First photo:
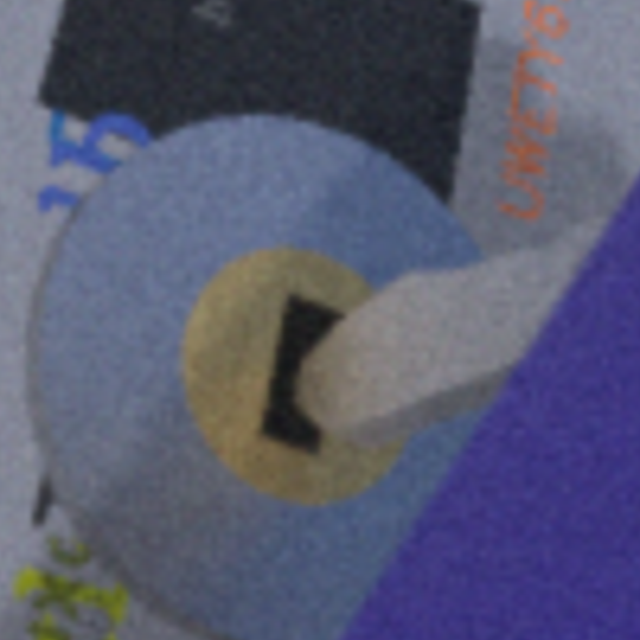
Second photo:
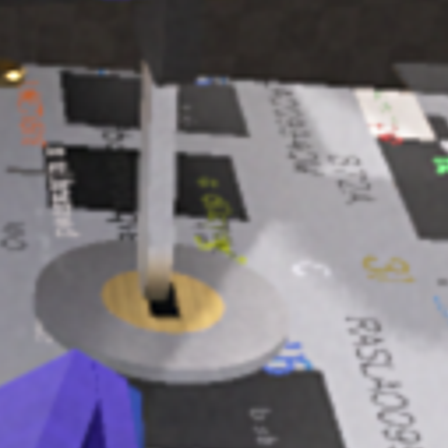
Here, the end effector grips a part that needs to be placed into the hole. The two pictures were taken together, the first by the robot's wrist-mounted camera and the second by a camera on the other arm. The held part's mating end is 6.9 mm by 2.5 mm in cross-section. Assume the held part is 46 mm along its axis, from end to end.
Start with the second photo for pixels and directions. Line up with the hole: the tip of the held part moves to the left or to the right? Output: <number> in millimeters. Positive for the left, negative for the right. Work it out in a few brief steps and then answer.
Tip at [153, 294], hole at [162, 300]
Gap along the axis ≈ 0.3 mm
Pushed straight in, it lands at [153, 297]
Its miss has a component of 9.6 px to the left
Scale that way ≈ 9.58 px/mm
Offset = 9.6 / 9.58 = 1.0 mm
So: -1.0
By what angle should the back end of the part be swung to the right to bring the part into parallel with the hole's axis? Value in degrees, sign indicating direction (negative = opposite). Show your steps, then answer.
Tip at [153, 294]
30 mm back along its center line: [163, 22]
If it were straight, that would be at [196, 23]
The difference has a component of 32.7 px to the left
At about 10.45 px/mm, that's 32.7 / 10.45 = 3.1 mm
Its back end leans asin(3.1 / 30) = 6° that way, so its tip points to the right
So: 6
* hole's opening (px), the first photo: [302, 373]
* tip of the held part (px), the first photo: [319, 389]
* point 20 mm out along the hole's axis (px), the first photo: [540, 239]
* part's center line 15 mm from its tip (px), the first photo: [522, 305]
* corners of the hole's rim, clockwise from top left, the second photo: [143, 281], [174, 283], [181, 320], [149, 318]
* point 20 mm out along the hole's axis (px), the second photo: [190, 125]
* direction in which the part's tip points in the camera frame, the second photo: [0.02, 0.83, 0.56]
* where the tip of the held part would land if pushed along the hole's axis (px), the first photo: [316, 391]
